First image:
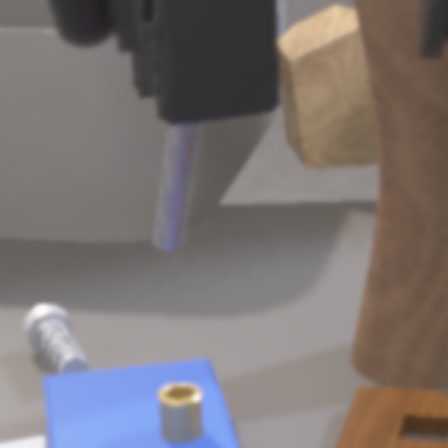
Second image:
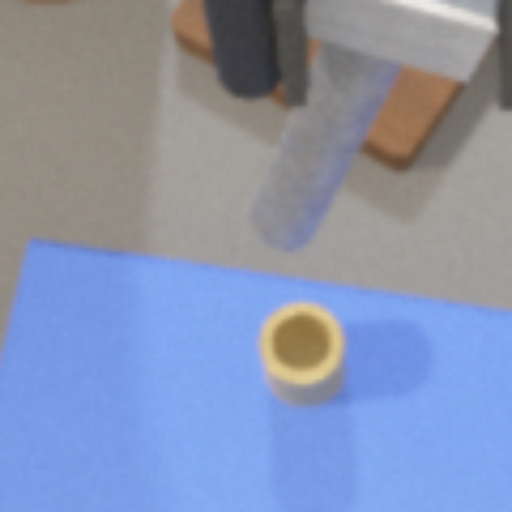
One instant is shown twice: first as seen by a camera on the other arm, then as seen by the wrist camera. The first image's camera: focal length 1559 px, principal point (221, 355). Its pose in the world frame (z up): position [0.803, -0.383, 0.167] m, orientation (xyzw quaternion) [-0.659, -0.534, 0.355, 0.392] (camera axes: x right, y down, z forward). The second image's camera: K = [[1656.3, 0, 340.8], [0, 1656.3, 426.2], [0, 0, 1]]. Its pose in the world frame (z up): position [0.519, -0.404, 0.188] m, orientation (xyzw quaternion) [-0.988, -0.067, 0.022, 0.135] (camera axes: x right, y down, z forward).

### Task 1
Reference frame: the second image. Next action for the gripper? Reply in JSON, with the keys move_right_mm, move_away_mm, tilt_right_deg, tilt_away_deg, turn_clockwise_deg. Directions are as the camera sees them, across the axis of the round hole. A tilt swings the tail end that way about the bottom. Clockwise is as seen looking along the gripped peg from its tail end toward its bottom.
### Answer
{"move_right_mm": 0.0, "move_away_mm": 0.1, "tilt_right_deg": -17, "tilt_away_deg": -4, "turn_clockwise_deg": 0}
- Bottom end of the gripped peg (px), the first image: (168, 241)
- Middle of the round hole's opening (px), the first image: (179, 392)
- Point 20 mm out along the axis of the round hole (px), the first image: (173, 309)
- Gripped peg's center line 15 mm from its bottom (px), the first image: (176, 182)
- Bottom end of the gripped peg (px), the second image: (283, 220)
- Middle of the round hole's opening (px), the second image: (301, 341)
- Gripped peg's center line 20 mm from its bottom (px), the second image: (337, 105)
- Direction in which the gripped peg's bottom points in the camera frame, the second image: [-0.25, 0.36, 0.90]
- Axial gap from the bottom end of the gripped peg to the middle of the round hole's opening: 35.5 mm
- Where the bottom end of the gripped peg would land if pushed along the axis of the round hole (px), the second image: (301, 342)
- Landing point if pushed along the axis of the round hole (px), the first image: (178, 392)
